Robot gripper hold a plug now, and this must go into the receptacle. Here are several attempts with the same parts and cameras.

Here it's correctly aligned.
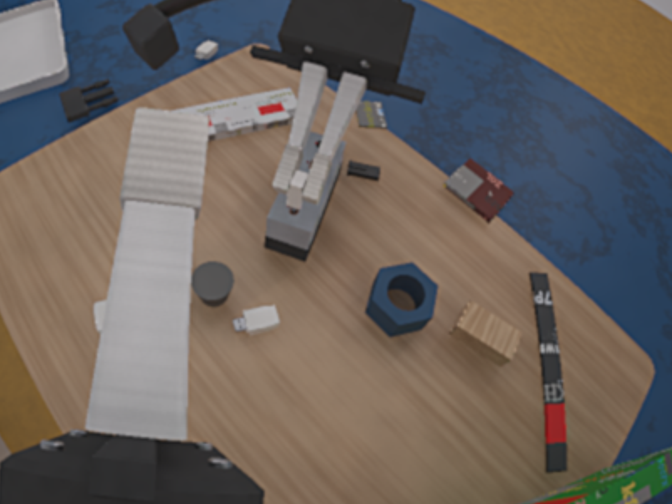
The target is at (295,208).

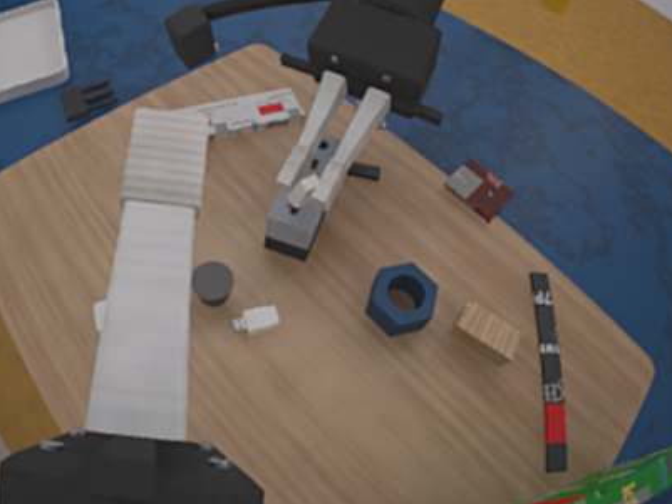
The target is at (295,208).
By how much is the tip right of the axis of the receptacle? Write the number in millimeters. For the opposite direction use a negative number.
-1
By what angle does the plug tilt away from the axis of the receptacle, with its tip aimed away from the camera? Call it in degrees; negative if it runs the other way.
+5
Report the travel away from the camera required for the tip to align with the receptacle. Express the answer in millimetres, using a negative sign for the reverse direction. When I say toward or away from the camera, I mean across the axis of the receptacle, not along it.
-1
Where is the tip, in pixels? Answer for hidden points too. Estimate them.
(295,204)
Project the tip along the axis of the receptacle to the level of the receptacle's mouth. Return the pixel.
(294,206)
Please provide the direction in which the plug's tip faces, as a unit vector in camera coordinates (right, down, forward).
[-0.25, 0.50, 0.83]
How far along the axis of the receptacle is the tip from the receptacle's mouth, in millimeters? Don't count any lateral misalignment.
2 mm

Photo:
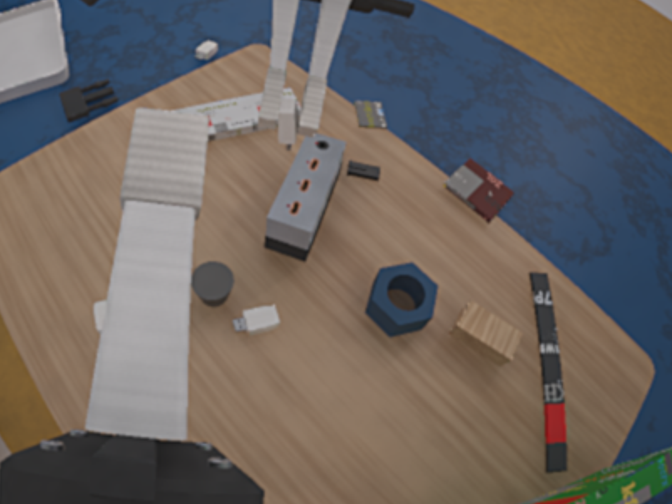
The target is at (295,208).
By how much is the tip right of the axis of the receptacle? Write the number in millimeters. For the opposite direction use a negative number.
-8
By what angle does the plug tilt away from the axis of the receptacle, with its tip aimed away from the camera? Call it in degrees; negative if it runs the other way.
-3
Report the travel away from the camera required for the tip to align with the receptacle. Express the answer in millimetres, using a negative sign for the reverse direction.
+2
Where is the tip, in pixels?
(289,145)
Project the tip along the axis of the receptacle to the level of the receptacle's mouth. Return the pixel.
(282,209)
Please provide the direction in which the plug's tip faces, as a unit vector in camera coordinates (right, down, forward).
[0.10, 0.68, 0.73]
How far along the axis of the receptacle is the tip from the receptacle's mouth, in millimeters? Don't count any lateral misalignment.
55 mm

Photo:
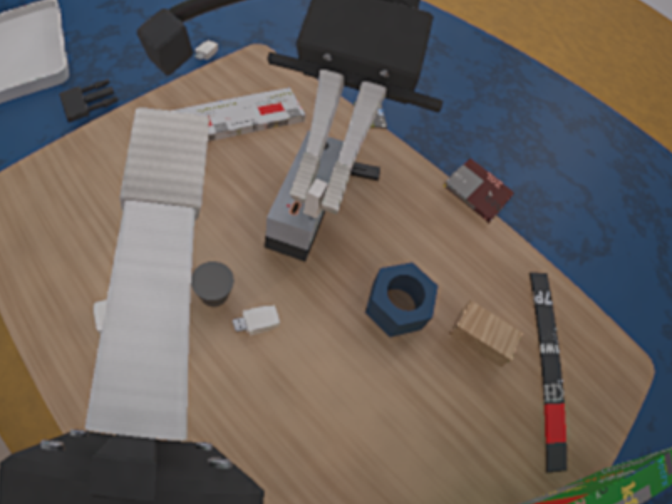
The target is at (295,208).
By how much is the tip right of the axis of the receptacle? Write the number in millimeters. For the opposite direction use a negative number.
+11
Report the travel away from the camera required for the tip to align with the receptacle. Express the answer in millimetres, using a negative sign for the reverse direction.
+3
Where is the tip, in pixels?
(313,215)
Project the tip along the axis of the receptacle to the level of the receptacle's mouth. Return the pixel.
(313,215)
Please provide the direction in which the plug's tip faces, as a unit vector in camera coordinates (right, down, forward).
[0.03, 0.63, 0.78]
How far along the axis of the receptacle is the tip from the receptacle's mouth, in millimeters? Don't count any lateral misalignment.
0 mm

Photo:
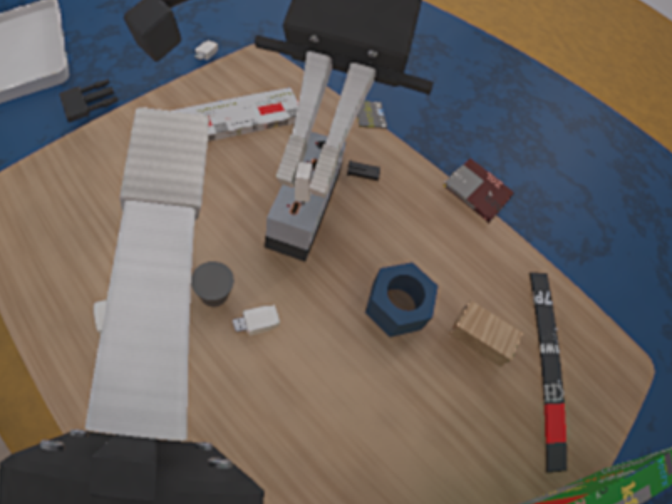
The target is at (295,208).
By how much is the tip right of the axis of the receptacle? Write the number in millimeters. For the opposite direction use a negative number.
+4
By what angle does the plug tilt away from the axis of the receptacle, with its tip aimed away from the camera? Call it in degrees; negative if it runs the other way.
-1
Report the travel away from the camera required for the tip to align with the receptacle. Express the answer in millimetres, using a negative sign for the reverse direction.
+1
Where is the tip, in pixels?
(303,200)
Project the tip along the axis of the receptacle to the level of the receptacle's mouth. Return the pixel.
(301,210)
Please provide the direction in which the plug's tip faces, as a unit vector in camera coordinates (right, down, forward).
[0.10, 0.66, 0.75]
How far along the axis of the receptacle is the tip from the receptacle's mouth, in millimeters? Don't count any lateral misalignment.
10 mm

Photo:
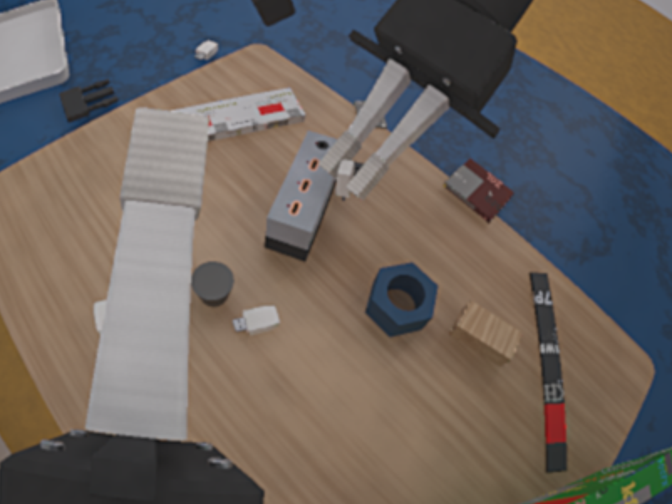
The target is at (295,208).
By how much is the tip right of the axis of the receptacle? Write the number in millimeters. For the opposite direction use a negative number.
+28
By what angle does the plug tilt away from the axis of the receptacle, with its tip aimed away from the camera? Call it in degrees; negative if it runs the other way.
-1
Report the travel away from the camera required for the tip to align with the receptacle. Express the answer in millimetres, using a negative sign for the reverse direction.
-15
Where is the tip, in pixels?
(344,196)
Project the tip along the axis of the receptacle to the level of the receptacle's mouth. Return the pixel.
(343,198)
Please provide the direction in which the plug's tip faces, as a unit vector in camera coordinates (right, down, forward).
[0.13, 0.66, 0.74]
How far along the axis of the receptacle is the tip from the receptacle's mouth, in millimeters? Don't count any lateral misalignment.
2 mm

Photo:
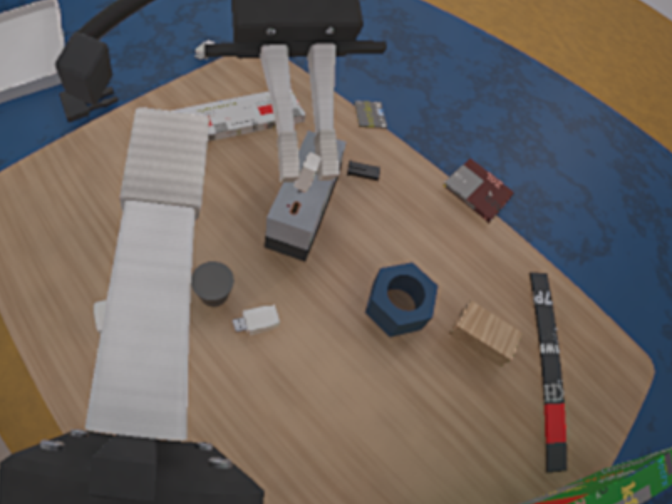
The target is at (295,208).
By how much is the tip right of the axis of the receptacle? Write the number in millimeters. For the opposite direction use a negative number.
+1
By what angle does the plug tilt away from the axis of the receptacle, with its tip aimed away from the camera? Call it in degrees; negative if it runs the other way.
+2
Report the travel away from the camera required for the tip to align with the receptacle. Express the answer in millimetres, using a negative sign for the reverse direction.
-4
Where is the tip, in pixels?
(300,188)
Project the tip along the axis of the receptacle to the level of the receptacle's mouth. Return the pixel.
(298,203)
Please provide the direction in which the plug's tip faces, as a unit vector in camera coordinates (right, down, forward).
[-0.15, 0.56, 0.81]
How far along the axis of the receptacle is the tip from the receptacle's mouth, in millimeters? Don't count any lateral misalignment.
14 mm

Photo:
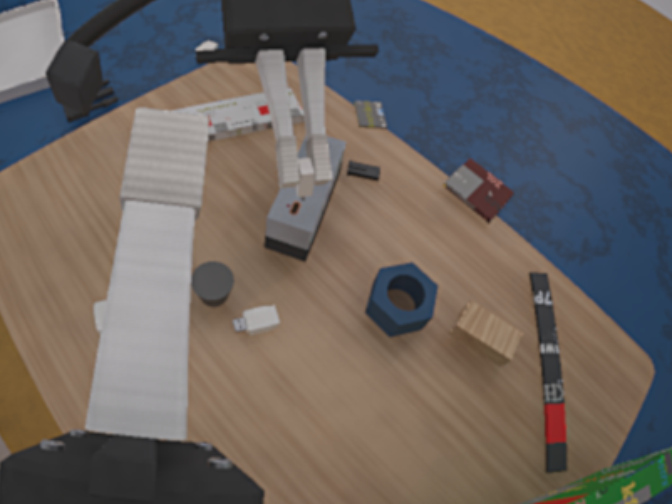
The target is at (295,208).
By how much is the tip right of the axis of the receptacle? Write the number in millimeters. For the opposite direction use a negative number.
+3
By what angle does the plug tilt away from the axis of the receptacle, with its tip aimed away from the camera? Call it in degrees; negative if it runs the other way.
0
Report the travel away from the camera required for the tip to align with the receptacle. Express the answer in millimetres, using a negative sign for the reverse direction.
-1
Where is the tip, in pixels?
(301,195)
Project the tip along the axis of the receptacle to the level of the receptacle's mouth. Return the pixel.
(299,207)
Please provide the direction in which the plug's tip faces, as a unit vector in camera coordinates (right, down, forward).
[0.03, 0.63, 0.77]
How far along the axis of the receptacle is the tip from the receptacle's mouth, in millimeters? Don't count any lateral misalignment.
12 mm
